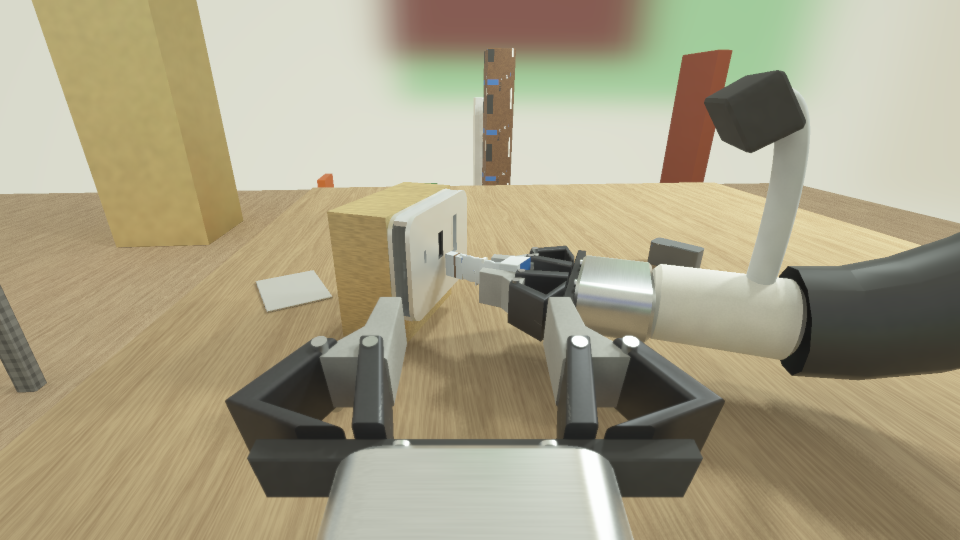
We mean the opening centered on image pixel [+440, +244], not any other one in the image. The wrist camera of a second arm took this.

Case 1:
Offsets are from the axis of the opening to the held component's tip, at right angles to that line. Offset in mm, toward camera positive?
-12.2 mm
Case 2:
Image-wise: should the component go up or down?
Up
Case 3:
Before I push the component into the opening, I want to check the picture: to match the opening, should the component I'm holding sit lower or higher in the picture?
higher
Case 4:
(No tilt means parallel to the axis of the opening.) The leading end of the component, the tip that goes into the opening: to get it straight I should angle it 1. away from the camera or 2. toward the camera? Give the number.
2
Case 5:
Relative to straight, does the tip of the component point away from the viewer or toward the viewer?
away
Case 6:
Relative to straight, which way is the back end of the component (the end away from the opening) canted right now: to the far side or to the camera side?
Camera side
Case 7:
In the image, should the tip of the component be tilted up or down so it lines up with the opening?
down
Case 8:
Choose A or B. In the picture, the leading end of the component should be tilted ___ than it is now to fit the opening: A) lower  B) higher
A
